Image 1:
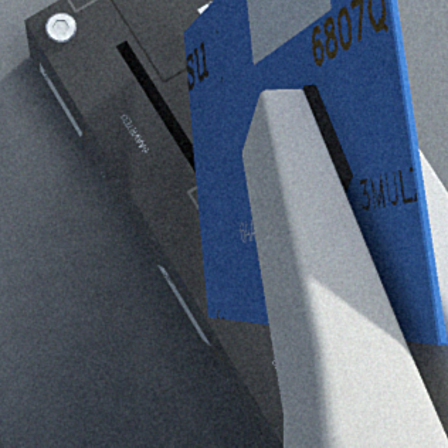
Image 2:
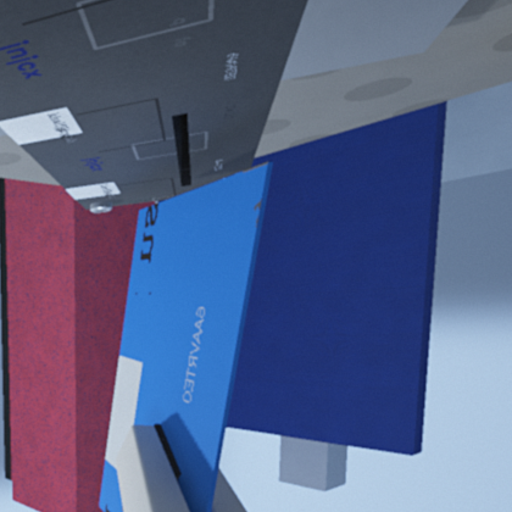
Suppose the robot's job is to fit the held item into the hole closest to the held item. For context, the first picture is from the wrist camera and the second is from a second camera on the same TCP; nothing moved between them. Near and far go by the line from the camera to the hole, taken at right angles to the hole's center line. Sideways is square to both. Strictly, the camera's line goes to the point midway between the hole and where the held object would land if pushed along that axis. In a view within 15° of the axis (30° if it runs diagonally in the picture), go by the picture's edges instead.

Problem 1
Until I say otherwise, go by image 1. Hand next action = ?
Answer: Tilt the held item's rear end 6° left and 4° down in the image, pivoting on its leading end. Turn it 29° counterclockwise, as seen from its rear end. Shift the held item 0.8 mm right and 1.9 mm up in the image. Then push it straight in.
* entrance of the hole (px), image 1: (195, 161)
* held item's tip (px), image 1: (197, 169)
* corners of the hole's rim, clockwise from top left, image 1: (115, 46), (126, 40), (281, 284), (269, 291)
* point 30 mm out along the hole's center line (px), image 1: (221, 151)
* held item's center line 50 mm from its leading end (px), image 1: (286, 127)
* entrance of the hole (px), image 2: (183, 157)
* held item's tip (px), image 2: (191, 190)
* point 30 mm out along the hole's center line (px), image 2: (181, 293)
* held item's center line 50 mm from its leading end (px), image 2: (157, 410)
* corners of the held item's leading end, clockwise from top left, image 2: (141, 208), (263, 162), (267, 163), (144, 209)
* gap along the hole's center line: 7.6 mm
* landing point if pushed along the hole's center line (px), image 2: (191, 155)
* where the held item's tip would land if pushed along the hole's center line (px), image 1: (191, 171)
